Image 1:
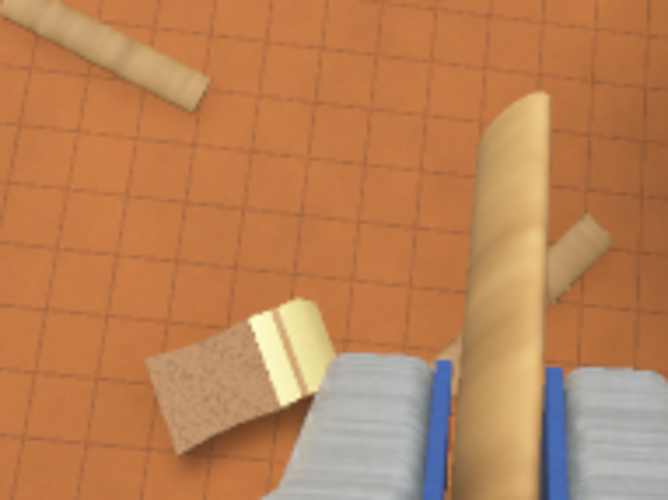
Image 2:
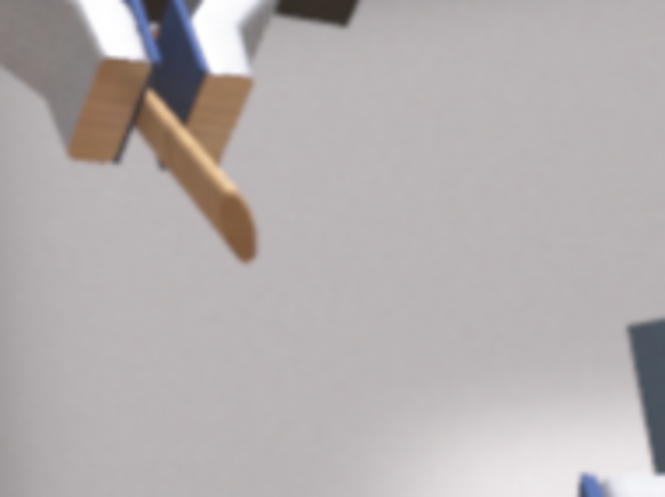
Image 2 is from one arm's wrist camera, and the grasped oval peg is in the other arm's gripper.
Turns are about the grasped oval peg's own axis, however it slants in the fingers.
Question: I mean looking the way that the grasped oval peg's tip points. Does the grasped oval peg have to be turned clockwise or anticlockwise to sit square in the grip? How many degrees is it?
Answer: anticlockwise, 30.0°
